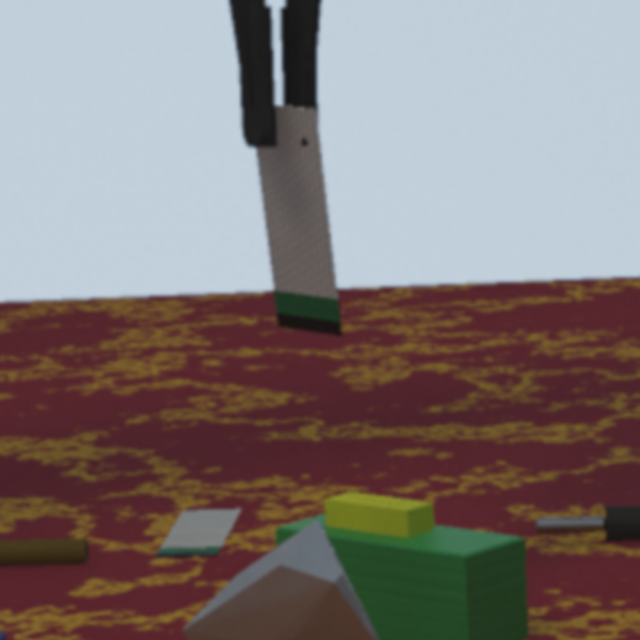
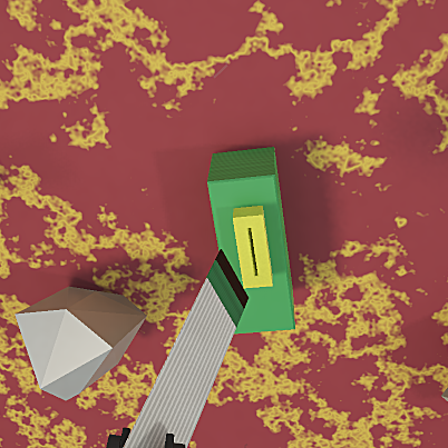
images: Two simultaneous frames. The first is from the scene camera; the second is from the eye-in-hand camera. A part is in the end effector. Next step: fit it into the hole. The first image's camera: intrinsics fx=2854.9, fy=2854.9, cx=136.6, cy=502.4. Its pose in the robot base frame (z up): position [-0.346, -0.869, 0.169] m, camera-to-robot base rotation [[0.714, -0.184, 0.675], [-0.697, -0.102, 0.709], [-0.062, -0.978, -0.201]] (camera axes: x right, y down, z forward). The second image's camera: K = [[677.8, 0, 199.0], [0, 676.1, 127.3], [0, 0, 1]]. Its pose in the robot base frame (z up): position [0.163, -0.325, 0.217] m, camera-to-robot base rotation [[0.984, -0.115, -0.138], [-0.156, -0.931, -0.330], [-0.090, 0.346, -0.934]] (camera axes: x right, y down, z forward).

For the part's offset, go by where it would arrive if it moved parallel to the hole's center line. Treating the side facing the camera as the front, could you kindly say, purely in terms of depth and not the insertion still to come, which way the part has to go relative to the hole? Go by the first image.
Toward the front
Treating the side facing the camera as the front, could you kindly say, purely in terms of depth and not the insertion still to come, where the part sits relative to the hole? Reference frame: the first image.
Behind it
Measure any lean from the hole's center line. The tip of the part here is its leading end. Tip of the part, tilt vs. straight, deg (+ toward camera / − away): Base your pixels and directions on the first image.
-21°
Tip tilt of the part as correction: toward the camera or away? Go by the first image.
As correction, the tip should be tilted 21° toward the camera.
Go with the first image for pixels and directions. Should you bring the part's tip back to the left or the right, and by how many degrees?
The left, 3°
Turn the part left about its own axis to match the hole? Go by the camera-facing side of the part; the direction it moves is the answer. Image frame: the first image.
yes
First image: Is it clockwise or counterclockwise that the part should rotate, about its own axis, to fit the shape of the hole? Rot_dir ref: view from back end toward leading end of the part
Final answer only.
clockwise
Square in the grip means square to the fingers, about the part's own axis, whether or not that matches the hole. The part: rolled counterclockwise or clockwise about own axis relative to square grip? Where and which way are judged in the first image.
counterclockwise
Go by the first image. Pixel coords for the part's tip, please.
(310, 331)
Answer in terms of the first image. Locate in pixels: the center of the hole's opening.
(378, 501)
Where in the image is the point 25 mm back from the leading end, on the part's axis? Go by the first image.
(298, 237)
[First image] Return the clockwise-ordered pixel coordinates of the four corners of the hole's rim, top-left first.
(349, 497), (352, 496), (408, 504), (405, 505)
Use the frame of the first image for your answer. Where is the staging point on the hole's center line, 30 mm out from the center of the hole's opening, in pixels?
(372, 374)
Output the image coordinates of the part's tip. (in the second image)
(234, 273)
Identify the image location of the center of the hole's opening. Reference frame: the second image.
(252, 252)
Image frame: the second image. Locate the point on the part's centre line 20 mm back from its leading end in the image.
(207, 335)
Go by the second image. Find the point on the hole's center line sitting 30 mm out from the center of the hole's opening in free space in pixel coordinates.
(251, 309)
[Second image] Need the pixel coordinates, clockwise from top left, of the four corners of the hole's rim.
(247, 228), (250, 228), (258, 276), (254, 276)
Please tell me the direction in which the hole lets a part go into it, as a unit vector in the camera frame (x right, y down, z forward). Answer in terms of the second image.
[0.09, -0.35, 0.93]
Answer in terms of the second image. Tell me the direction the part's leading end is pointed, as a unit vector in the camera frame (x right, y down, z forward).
[0.36, -0.54, 0.76]
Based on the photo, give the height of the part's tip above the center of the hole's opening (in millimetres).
39 mm
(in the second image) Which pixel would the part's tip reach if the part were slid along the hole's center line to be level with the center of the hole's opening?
(240, 203)
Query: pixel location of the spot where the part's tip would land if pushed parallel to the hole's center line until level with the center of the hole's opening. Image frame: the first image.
(318, 494)
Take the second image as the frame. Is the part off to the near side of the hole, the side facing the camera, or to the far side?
near
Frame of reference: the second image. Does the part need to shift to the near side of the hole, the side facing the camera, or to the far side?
far
